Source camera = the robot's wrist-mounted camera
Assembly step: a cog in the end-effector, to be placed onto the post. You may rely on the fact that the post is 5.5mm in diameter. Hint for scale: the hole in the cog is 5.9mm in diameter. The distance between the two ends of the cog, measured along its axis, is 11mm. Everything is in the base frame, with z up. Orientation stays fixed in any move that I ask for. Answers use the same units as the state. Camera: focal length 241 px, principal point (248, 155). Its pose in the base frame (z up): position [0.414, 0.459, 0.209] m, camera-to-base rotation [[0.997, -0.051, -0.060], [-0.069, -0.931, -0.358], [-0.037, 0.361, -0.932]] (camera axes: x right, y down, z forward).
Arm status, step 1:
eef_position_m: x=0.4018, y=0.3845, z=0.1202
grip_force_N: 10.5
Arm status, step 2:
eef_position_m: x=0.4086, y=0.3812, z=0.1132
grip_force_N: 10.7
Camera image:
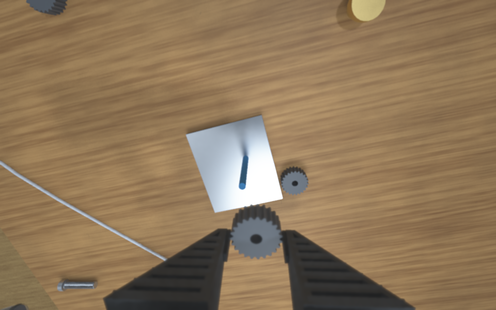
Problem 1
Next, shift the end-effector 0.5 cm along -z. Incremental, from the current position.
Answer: x=0.0000, y=0.0000, z=-0.0050
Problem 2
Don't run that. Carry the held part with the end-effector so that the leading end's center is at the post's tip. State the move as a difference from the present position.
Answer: x=-0.0104, y=-0.0032, z=-0.0468
